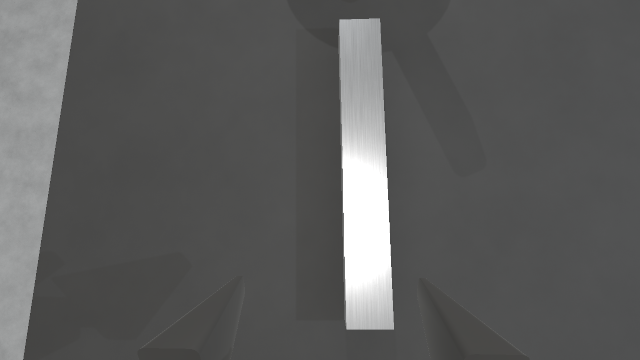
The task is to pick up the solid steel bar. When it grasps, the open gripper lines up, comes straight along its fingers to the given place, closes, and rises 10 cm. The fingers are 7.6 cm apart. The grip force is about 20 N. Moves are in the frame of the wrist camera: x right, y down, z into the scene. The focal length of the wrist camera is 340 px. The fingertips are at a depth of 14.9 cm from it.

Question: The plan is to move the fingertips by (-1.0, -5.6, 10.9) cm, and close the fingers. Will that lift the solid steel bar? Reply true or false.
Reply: false

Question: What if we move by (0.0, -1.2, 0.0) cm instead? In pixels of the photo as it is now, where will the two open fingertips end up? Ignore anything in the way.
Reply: (244, 257) and (417, 258)
